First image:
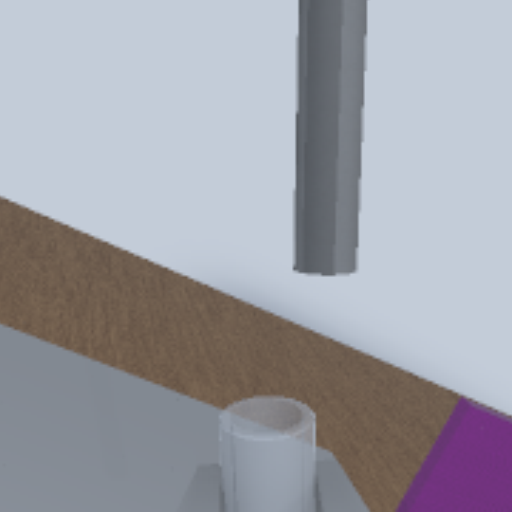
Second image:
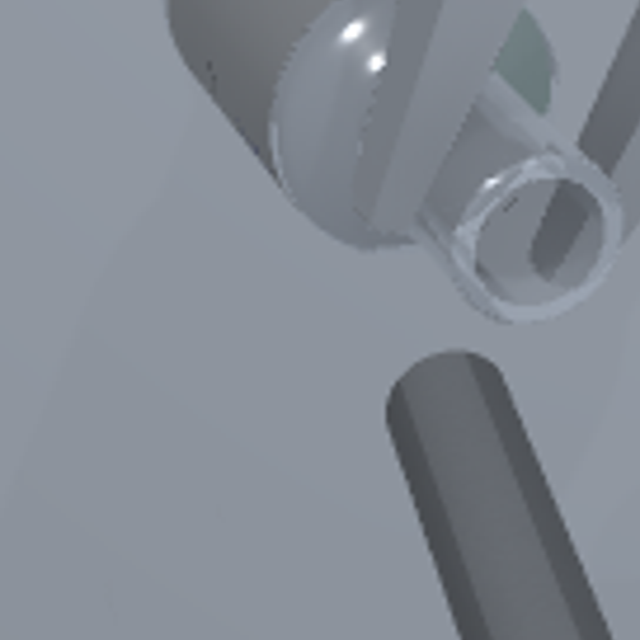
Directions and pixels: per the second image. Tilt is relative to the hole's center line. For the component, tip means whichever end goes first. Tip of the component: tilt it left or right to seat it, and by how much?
Left by 4°

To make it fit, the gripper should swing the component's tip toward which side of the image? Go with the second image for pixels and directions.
Left

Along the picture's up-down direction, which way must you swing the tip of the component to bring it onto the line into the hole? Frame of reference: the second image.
Downward

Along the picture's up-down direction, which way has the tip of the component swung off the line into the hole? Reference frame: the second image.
Upward

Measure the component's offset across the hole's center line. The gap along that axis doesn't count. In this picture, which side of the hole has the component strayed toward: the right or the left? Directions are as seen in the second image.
It has strayed toward the left.

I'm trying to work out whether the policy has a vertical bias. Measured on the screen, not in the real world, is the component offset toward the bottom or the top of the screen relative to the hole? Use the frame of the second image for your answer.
Bottom

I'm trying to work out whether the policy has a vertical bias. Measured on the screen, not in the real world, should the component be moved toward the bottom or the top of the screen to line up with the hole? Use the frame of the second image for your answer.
Top
